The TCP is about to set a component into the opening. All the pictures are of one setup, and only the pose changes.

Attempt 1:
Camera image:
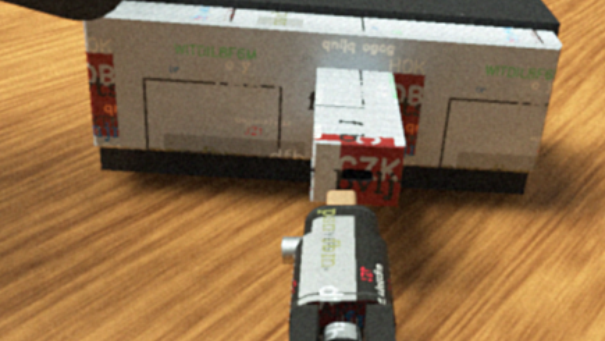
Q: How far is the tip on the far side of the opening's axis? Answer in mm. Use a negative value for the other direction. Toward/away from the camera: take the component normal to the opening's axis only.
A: +3.3
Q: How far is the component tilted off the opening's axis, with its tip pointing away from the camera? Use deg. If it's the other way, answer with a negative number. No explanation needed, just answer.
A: +1
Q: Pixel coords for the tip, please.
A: (341, 194)
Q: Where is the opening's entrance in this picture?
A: (357, 175)
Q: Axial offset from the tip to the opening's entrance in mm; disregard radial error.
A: 2.4 mm

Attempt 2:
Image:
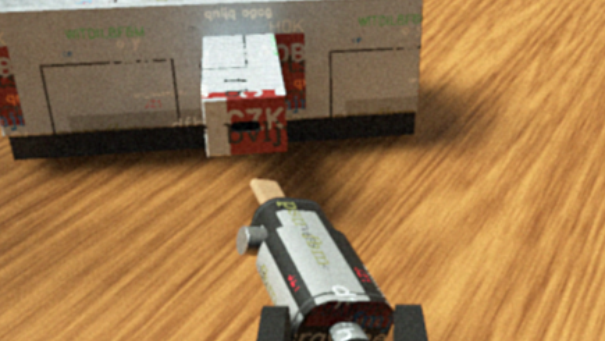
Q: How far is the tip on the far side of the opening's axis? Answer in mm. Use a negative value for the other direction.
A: +0.1
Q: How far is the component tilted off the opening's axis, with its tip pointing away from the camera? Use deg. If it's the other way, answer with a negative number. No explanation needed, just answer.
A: -4
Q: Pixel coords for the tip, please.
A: (263, 184)
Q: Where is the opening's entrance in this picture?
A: (245, 126)
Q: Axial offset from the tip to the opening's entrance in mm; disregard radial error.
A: 27.8 mm

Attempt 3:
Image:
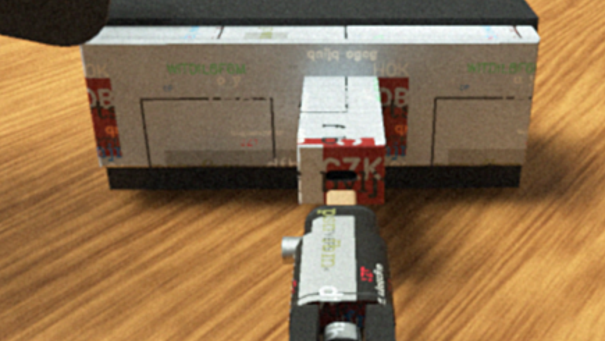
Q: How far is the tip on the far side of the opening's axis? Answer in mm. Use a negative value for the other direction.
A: 0.0
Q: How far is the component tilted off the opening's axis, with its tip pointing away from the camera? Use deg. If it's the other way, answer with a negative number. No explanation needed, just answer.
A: 0
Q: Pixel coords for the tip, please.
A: (341, 194)
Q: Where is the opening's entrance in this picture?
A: (341, 175)
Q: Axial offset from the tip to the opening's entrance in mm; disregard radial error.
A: 8.8 mm

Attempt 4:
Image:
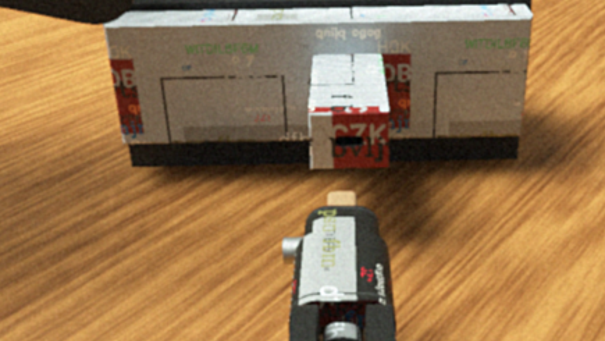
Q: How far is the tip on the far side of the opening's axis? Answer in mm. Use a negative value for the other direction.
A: +0.7
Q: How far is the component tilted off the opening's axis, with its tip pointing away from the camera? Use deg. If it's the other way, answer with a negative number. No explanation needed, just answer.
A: 0
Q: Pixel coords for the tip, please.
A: (342, 195)
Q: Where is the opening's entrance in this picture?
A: (349, 141)
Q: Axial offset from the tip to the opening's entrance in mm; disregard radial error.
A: 26.1 mm

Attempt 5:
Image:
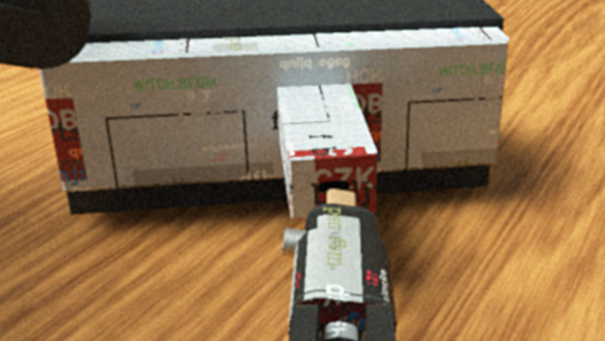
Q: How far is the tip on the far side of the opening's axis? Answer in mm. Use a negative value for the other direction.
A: -0.6
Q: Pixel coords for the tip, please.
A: (341, 194)
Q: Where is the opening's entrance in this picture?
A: (333, 186)
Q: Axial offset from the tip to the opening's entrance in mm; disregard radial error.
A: 5.4 mm

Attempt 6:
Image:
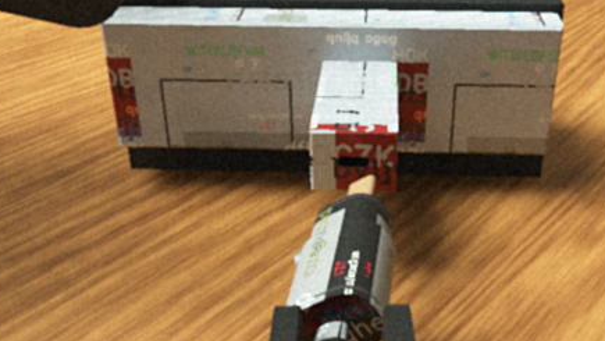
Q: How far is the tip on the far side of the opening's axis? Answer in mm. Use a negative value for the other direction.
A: -0.2
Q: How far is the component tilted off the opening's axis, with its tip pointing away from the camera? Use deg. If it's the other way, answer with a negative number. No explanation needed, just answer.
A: -2
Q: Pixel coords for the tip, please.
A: (362, 183)
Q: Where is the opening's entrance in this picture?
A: (353, 162)
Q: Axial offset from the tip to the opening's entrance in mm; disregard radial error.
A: 9.6 mm

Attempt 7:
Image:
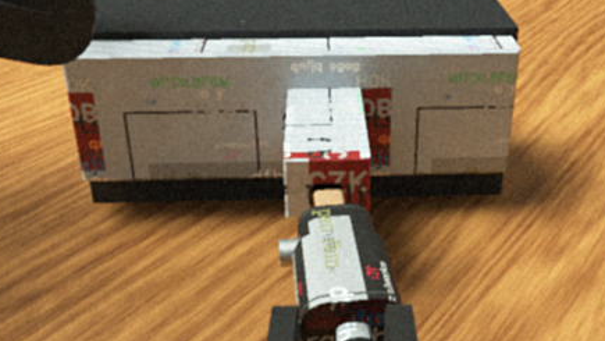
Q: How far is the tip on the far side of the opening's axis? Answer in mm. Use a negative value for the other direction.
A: -3.7
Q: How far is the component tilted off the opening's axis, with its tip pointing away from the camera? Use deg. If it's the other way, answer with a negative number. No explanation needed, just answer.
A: 0
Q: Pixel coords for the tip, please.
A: (328, 194)
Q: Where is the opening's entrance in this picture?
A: (327, 188)
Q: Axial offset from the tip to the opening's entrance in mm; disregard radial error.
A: 9.1 mm

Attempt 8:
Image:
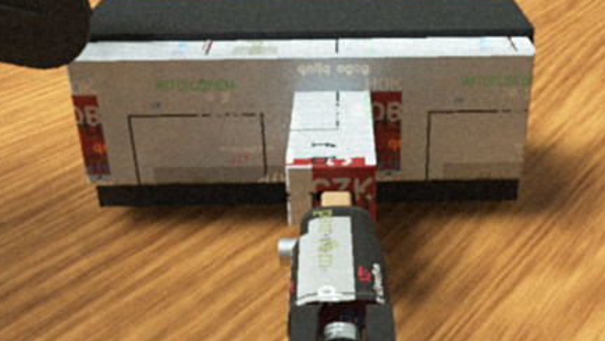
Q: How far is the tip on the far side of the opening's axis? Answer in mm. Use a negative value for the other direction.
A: -1.7
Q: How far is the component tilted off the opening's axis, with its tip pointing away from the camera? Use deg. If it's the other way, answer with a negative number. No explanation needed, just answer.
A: +1
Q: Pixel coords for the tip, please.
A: (336, 195)
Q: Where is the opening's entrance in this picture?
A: (331, 196)
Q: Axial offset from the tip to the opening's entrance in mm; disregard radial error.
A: 2.7 mm
